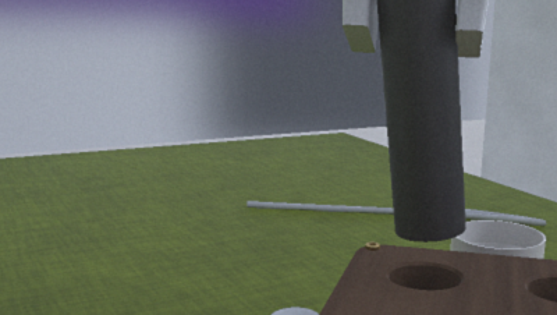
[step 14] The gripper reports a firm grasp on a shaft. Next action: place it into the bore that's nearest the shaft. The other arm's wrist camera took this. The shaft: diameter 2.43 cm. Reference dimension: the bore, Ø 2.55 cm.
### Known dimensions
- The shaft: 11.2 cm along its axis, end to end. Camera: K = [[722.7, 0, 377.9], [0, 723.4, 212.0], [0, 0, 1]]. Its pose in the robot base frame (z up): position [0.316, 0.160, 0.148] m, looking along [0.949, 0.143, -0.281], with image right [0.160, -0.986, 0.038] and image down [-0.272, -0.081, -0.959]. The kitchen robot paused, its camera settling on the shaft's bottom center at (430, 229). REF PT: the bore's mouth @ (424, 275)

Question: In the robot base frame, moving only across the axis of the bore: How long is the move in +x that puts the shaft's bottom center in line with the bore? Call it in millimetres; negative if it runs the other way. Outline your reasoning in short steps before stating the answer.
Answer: Move right ≈ -1.0 mm, along [0.08, -1.00, 0.00]
Move away from the camera ≈ 2.4 mm, along [1.00, 0.08, 0.00]
x: -1.0 × 0.08 + 2.4 × 1.0 = 2.3 mm
Final answer: 2.3

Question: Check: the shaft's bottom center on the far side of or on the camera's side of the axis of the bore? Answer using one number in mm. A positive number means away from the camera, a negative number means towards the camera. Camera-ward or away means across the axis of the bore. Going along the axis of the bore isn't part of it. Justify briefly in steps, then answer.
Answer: Bottom at (430, 229), bore at (424, 275)
Gap along the axis ≈ 17.8 mm
Pushed straight in, it lands at (427, 277)
Its miss has a component of 2.5 px towards the camera
Scale that way ≈ 1.04 px/mm
Offset = 2.5 / 1.04 = 2.4 mm
Final answer: -2.4

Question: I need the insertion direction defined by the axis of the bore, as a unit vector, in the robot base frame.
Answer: [0.00, 0.00, -1.00]

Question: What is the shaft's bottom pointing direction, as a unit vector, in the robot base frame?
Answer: [0.06, -0.11, -0.99]

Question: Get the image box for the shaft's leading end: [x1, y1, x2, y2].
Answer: [395, 217, 466, 242]

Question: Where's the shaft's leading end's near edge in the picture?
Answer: (429, 242)

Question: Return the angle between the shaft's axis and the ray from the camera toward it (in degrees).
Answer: 70 deg

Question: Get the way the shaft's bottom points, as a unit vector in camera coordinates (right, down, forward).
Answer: [0.08, 0.94, 0.32]
